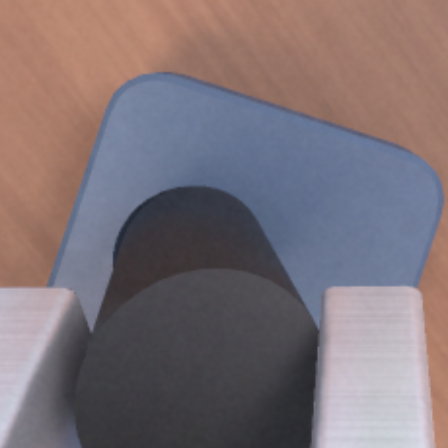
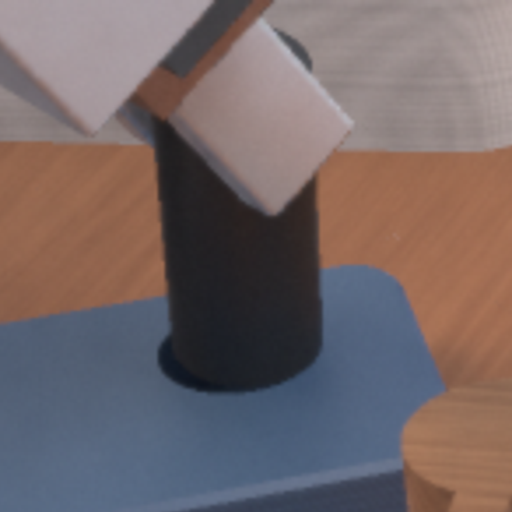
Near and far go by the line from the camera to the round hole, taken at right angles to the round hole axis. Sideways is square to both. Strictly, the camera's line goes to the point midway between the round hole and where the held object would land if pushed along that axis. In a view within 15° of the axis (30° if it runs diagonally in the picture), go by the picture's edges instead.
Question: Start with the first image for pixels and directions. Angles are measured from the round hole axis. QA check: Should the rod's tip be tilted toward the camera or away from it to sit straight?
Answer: The tip should be tilted 4° toward the camera.
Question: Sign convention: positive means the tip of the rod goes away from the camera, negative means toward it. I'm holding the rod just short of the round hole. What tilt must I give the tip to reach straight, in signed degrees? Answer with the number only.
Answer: -4
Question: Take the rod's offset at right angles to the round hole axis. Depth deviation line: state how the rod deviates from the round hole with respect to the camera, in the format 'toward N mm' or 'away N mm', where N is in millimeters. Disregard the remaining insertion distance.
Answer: toward 2 mm
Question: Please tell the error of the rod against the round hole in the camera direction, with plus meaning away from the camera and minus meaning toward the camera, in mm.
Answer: -2 mm
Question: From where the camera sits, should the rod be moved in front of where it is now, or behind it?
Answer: behind
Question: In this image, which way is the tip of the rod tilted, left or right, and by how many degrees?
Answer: Left, 8 degrees
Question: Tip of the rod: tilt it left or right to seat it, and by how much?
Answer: Right by 8°
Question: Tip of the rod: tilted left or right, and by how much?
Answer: Left by 8°
